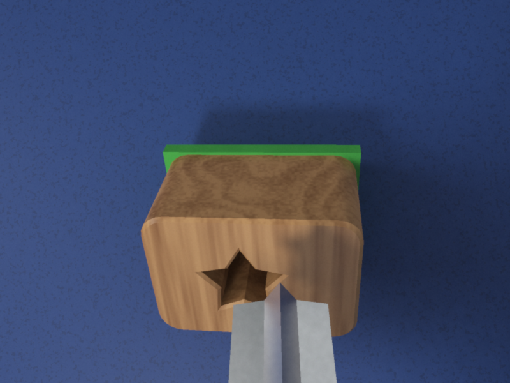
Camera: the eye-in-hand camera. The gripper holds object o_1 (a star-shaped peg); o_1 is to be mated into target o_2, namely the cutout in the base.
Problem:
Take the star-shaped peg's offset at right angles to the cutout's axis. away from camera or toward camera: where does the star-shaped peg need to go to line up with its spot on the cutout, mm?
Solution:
away from camera, 20.4 mm
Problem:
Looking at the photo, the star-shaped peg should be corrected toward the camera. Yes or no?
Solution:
No
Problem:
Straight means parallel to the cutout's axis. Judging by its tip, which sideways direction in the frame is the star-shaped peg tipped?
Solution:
Left
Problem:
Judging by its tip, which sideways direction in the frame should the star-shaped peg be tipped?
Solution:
Right
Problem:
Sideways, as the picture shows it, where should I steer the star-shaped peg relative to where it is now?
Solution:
Further left
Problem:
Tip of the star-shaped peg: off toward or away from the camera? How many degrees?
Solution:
Toward, 5.1°
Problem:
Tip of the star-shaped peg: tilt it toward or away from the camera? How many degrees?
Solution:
Away, 5.1°
